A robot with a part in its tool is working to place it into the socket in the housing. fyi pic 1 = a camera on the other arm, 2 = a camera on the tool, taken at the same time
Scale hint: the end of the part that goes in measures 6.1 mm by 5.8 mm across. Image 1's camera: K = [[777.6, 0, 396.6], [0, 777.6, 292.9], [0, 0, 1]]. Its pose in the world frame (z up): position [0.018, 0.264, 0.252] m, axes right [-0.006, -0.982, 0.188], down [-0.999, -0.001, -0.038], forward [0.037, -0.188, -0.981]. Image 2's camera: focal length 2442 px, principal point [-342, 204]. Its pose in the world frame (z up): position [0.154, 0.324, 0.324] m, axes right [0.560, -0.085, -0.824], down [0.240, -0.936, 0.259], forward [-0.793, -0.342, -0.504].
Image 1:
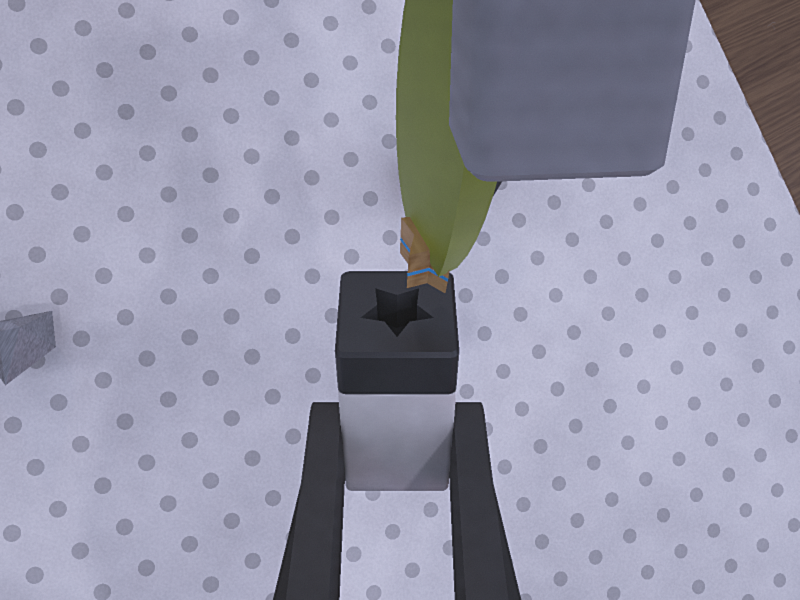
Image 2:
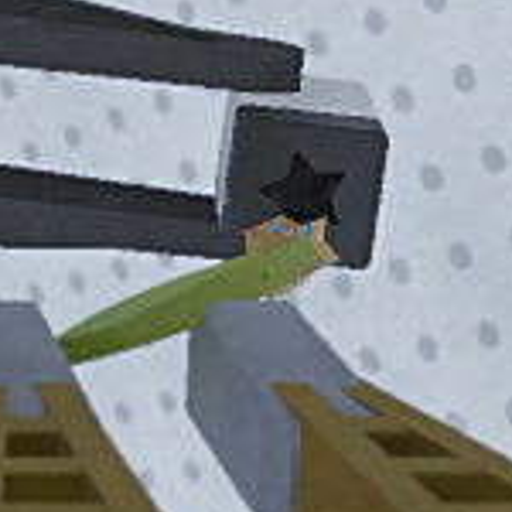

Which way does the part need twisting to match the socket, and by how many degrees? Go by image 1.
Clockwise, 28.2°
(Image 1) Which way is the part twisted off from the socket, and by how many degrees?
Counterclockwise, 28.2°
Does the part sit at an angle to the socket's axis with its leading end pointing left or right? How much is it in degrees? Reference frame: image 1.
1.4° left
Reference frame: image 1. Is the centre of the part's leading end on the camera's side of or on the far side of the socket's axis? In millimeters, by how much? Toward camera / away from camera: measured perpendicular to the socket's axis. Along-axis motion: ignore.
0.3 mm to the far side
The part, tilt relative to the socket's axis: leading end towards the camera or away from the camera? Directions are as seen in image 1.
away
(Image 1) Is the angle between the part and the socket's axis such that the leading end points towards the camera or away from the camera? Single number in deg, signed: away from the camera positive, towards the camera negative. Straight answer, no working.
+25.3
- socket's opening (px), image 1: [397, 309]
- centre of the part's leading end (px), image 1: [429, 267]
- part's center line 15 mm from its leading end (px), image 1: [438, 193]
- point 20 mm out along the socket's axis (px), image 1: [397, 141]
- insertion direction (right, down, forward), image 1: [0.00, 0.73, 0.69]
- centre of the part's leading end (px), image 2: [305, 246]
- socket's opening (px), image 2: [304, 194]
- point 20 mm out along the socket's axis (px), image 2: [319, 252]
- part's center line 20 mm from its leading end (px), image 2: [204, 293]
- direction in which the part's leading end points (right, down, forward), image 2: [0.60, -0.17, 0.79]
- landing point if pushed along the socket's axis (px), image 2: [301, 230]
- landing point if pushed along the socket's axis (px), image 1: [427, 307]
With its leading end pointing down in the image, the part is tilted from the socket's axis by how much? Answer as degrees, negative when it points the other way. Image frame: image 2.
+1.2
